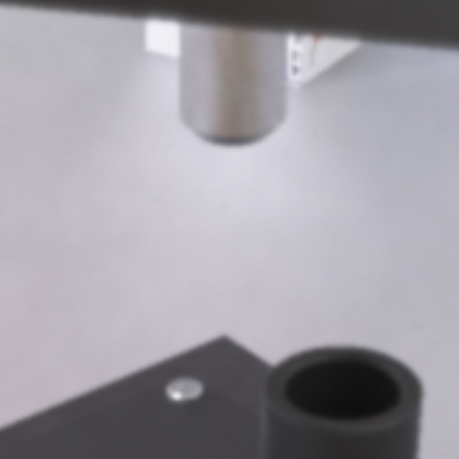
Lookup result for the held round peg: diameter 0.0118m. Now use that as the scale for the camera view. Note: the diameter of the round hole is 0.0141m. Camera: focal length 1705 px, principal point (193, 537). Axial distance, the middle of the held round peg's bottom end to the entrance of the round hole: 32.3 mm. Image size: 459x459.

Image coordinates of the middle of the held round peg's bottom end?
(232, 132)

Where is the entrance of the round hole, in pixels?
(342, 385)

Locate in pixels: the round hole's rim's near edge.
(343, 418)

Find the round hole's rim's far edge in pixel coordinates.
(342, 355)

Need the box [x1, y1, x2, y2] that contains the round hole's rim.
[284, 355, 401, 418]

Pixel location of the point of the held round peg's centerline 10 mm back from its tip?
(233, 44)

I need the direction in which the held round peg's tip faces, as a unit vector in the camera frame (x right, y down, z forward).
[0.00, 0.81, 0.59]

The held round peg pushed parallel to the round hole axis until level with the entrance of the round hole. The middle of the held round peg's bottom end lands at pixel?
(233, 380)

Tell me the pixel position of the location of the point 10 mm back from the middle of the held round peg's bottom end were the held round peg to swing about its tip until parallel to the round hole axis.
(232, 45)

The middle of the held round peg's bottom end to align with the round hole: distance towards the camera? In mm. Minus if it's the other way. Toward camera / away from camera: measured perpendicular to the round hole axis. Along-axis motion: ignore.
0.9

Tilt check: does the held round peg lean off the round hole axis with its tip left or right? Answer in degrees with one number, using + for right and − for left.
-1

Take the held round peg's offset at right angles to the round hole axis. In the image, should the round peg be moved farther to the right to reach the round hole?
Yes
